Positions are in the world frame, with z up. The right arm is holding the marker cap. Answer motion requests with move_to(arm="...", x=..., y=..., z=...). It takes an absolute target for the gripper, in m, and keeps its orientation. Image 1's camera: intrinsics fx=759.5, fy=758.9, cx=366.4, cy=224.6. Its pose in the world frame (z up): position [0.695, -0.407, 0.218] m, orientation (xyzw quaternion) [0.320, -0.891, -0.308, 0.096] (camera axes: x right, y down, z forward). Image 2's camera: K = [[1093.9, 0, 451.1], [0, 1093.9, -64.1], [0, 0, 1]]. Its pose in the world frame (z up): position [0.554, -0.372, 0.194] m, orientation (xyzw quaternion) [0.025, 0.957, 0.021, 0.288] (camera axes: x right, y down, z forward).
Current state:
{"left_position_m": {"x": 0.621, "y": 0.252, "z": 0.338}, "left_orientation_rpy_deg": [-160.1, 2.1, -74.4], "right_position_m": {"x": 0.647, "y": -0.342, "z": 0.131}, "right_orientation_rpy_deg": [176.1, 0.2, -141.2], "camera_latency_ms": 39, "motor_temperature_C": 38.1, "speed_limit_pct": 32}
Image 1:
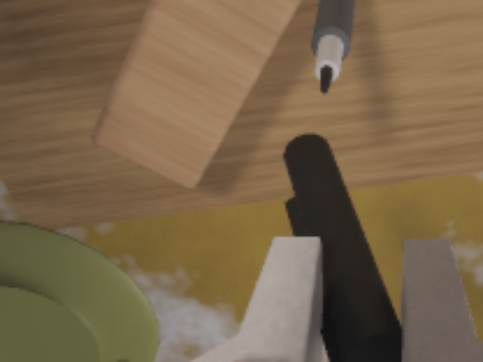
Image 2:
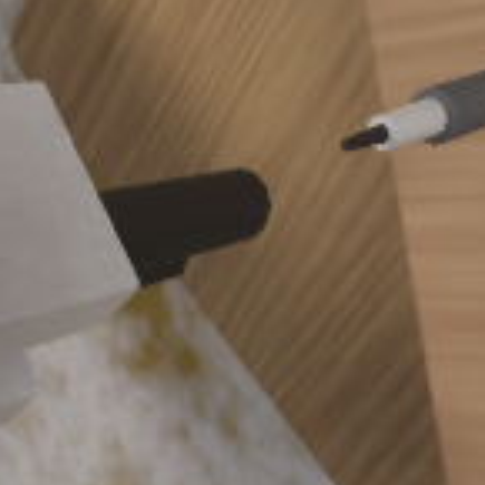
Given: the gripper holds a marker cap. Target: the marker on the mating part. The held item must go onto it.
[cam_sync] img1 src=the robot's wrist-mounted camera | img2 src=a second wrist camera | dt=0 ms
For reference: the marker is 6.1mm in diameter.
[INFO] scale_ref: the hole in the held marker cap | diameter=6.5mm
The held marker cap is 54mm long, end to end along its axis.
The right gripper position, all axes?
{"x": 0.647, "y": -0.342, "z": 0.131}

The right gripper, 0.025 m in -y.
move_to(arm="right", x=0.647, y=-0.367, z=0.131)

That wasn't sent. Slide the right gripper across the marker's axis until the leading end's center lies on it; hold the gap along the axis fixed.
move_to(arm="right", x=0.647, y=-0.345, z=0.131)
